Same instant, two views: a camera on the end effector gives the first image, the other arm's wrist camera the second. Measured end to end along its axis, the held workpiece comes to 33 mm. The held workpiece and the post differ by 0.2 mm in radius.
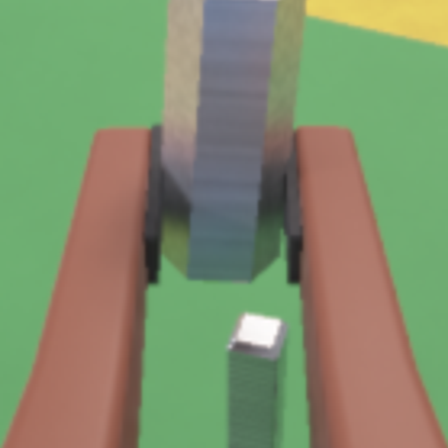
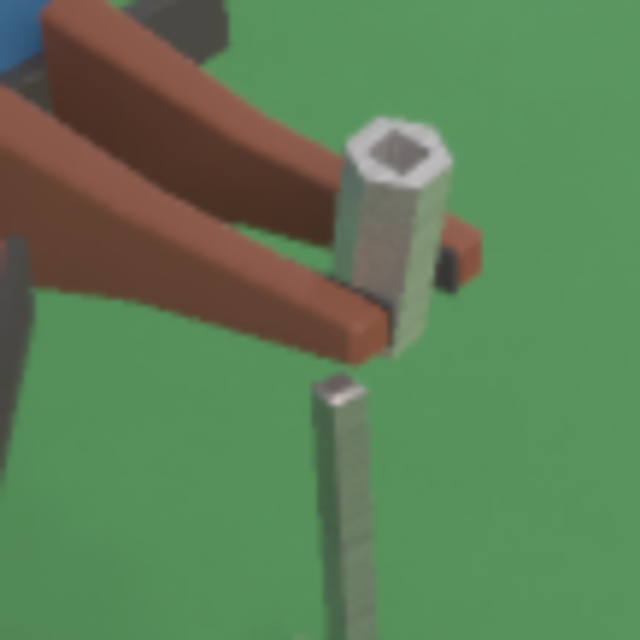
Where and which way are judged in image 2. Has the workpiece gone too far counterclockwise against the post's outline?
Yes
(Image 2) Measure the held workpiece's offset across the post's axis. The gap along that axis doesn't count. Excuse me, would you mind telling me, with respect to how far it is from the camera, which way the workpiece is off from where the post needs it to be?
Too far from the camera
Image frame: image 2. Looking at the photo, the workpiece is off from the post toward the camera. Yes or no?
No
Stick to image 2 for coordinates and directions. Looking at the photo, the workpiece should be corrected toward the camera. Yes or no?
Yes
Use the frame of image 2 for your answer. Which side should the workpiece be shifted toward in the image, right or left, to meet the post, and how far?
Left, 5.7 mm
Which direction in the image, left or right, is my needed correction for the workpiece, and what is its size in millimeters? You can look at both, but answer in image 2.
Left, 5.7 mm
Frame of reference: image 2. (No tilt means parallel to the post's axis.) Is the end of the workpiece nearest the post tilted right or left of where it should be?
left
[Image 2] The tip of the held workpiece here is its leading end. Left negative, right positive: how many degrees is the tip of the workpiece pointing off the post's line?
-7°
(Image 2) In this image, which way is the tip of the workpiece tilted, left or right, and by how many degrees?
Left, 7 degrees
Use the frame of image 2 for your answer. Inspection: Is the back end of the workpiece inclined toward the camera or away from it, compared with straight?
The back end is inclined 11° toward the camera.
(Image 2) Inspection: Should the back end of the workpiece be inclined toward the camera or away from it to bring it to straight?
The back end should be inclined 11° away from the camera.
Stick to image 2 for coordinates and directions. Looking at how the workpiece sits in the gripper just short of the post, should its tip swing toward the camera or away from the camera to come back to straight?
Its tip should swing 11° toward the camera.
